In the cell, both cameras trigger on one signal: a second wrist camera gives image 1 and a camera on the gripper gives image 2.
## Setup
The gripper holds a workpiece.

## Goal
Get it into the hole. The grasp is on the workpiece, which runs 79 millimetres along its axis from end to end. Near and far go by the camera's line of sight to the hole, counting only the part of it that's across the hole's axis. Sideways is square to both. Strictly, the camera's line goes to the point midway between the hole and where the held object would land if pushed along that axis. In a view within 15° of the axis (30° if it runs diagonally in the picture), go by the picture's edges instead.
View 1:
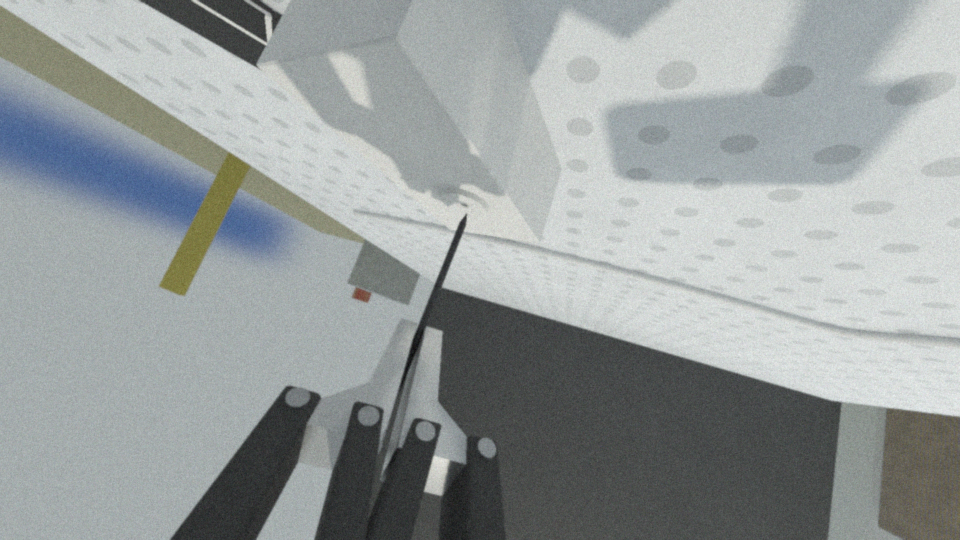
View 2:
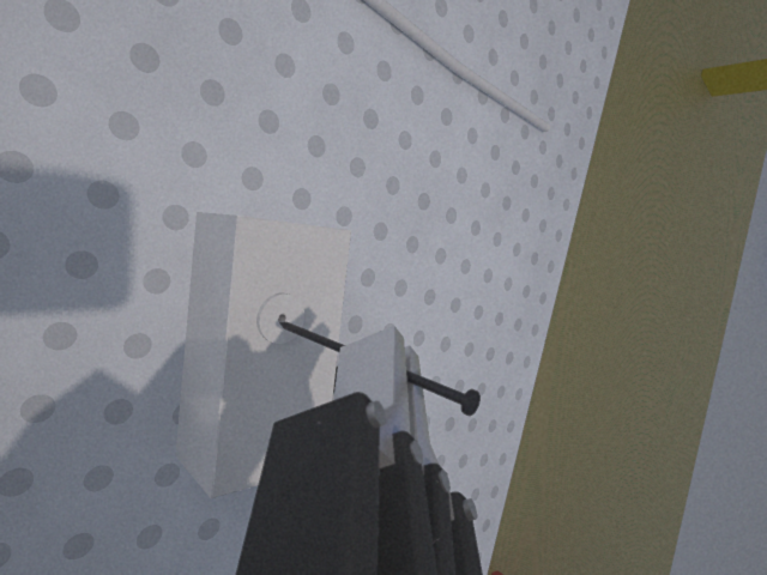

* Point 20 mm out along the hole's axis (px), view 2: [315, 331]
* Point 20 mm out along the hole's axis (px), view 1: [445, 258]
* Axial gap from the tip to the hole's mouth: 3.0 mm
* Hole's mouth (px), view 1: [463, 205]
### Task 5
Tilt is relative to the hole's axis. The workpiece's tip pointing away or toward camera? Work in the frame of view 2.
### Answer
toward
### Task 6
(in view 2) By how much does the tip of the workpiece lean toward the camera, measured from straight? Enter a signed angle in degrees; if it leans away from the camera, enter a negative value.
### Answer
2°
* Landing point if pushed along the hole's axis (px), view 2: [275, 321]
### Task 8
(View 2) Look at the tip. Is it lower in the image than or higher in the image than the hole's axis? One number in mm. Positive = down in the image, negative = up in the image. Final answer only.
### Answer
1.6
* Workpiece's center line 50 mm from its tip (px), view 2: [381, 365]
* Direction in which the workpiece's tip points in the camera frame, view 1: [0.35, -0.92, 0.19]
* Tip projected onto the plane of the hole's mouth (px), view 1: [469, 205]
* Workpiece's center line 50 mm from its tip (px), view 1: [411, 353]
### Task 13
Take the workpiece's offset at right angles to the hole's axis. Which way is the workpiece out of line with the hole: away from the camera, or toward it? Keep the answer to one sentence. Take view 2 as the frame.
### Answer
It is out of line toward the camera.
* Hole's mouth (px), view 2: [282, 319]
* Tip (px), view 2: [279, 322]
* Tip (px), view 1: [466, 213]
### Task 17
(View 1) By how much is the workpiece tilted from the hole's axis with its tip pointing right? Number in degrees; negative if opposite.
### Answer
2
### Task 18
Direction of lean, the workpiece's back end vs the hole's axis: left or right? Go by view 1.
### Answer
Left
